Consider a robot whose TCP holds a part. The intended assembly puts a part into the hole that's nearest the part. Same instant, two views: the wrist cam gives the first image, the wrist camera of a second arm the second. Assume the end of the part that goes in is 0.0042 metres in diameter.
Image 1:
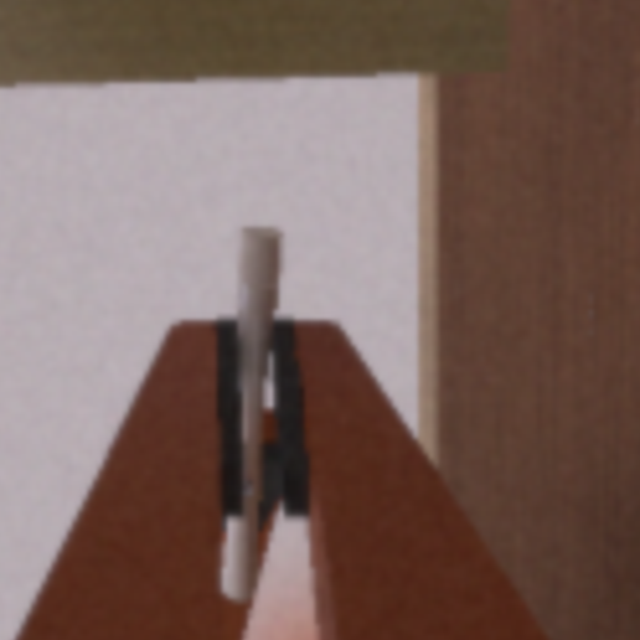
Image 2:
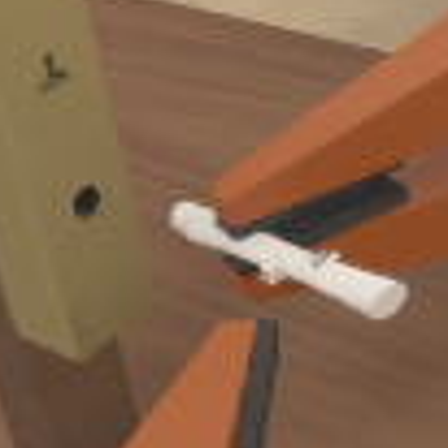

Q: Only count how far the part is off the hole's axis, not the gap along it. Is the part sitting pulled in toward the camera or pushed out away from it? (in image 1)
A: Pulled in toward the camera, 3.6 mm.
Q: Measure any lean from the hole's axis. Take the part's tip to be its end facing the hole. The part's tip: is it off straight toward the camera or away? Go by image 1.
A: Toward, by 7.8°.
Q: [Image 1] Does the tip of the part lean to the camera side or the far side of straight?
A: It leans to the camera side, by 7.8°.
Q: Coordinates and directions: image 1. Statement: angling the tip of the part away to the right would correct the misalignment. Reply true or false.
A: false
